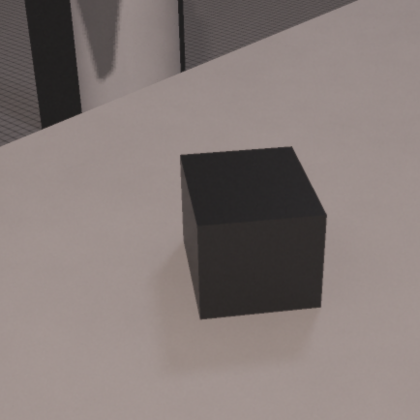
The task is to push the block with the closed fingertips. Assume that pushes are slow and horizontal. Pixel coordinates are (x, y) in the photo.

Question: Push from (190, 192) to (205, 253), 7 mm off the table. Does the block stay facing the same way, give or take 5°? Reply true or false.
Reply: false
